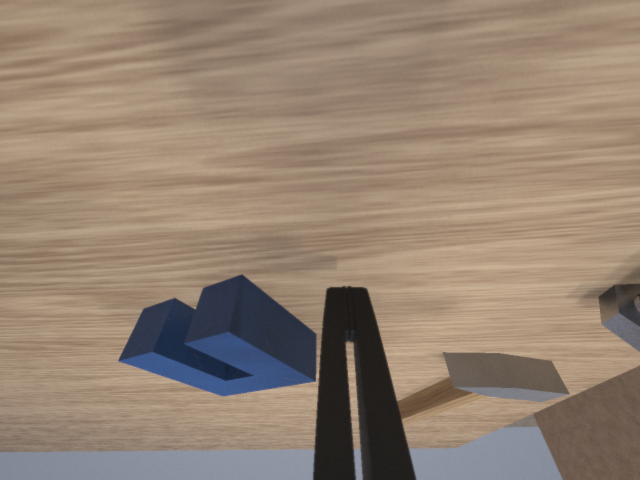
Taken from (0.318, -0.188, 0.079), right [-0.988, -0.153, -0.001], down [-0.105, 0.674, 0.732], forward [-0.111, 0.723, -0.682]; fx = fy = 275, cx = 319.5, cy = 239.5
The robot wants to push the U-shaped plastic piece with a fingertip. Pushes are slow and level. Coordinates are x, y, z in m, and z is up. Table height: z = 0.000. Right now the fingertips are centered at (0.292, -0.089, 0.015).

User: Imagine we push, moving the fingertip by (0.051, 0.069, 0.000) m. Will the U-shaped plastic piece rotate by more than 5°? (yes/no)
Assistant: no
